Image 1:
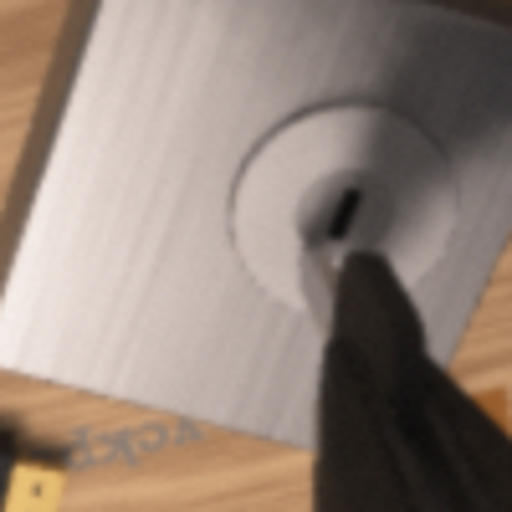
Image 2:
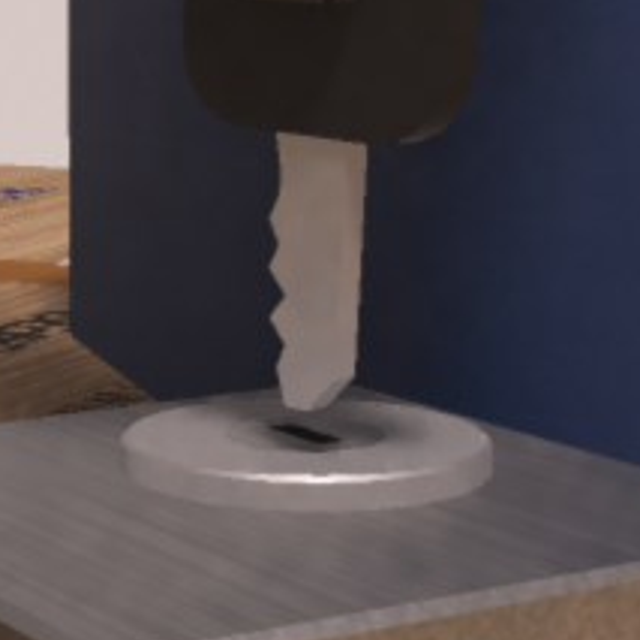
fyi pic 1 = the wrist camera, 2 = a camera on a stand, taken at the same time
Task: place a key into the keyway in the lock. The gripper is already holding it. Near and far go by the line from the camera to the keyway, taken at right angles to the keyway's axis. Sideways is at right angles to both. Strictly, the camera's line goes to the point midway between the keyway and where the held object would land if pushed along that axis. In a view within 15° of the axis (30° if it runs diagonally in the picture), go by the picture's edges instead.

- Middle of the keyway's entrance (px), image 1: x=344, y=214
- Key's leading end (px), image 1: x=308, y=254
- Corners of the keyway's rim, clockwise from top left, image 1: x=345, y=186, x=364, y=191, x=343, y=242, x=324, y=237
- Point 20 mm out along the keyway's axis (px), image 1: x=381, y=272
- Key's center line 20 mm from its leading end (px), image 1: x=340, y=323
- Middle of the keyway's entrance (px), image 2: x=305, y=434
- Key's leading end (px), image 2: x=305, y=405
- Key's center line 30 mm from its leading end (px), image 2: x=324, y=33
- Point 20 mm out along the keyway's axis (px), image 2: x=309, y=198
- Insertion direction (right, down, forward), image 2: [0.01, 0.97, 0.23]
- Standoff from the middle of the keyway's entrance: 0.39 cm
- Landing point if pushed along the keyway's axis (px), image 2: x=305, y=452
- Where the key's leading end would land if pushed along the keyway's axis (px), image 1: x=302, y=243
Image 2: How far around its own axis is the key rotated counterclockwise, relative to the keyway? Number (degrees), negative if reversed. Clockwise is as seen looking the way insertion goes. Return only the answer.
+15
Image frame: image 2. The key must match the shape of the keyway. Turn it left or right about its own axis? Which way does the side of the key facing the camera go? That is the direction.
Left
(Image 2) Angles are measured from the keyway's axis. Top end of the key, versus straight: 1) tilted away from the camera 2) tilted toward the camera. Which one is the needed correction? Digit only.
1
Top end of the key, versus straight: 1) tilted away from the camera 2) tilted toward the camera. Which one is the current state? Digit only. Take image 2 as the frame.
2
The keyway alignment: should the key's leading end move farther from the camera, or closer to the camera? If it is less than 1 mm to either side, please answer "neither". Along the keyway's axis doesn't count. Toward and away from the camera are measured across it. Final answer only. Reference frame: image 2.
Farther
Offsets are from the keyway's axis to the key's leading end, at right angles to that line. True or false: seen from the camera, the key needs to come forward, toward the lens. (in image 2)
False
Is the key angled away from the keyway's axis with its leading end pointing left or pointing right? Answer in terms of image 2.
Left
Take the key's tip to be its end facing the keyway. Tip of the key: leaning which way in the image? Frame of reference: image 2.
Left
